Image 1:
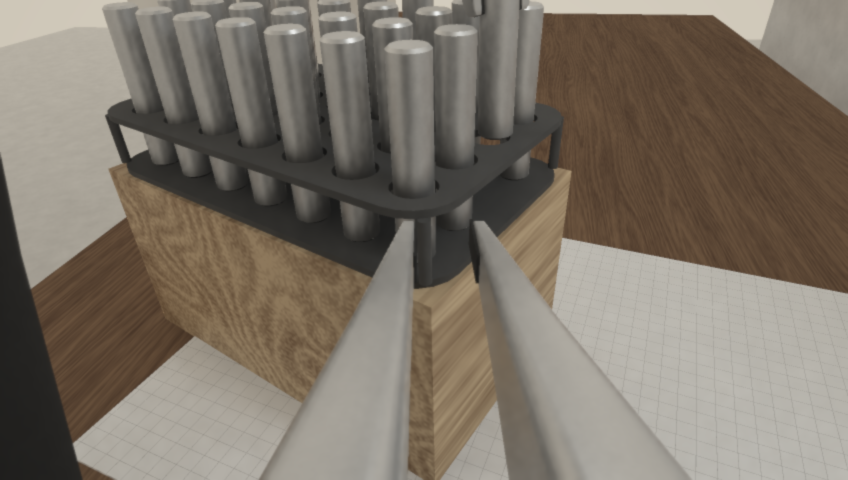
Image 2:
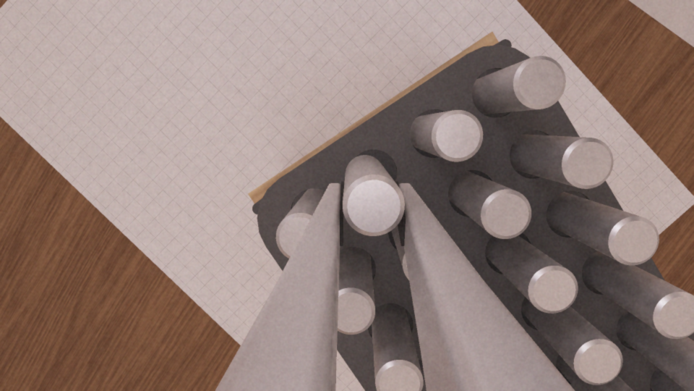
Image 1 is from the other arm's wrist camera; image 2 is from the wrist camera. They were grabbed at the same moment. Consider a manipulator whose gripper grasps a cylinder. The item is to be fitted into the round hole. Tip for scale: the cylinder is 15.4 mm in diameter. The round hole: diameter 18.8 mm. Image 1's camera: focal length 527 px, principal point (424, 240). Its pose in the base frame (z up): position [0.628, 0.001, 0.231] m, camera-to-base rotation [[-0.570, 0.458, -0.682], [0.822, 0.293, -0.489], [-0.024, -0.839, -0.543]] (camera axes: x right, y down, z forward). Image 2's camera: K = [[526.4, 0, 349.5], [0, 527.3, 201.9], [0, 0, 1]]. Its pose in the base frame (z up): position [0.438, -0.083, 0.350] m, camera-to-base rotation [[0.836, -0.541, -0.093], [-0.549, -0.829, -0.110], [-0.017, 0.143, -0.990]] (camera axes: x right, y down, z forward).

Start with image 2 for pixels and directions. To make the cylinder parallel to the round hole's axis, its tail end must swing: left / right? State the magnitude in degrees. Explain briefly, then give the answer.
Tip at (364, 174)
50 mm back along its center line: (369, 190)
If it were straight, that would be at (366, 189)
The difference has a component of 2.9 px right
At about 3.32 px/mm, that's 2.9 / 3.32 = 0.9 mm
Its tail end leans asin(0.9 / 50) = 1° that way, so its tip points left
Answer: 1° left
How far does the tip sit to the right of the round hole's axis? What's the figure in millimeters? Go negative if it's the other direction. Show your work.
Tip at (364, 174), round hole at (373, 173)
Gap along the axis ≈ 0.3 mm
Pushed straight in, it lands at (364, 174)
Its miss has a component of 8.7 px left
Scale that way ≈ 2.53 px/mm
Offset = 8.7 / 2.53 = 3.4 mm
Answer: -3.4
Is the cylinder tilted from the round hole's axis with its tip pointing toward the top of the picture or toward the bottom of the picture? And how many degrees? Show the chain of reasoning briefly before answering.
Tip at (364, 174)
50 mm back along its center line: (369, 190)
If it were straight, that would be at (366, 189)
The difference has a component of 1.1 px toward the bottom of the picture
At about 3.3 px/mm, that's 1.1 / 3.3 = 0.3 mm
Its tail end leans asin(0.3 / 50) = 0° that way
Answer: 0°
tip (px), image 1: (495, 134)
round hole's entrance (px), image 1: (488, 136)
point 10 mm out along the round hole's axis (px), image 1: (489, 114)
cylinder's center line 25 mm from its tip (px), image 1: (497, 77)
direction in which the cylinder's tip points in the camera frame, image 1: [0.04, 0.84, 0.54]
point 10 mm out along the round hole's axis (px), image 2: (374, 175)
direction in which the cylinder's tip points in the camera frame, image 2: [0.00, -0.15, 0.99]
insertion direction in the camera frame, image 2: [0.02, -0.14, 0.99]
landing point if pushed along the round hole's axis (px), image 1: (495, 135)
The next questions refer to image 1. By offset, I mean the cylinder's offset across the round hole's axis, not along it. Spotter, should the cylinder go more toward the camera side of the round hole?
Yes
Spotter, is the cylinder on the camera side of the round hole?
No
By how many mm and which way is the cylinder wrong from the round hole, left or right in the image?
2.8 mm right
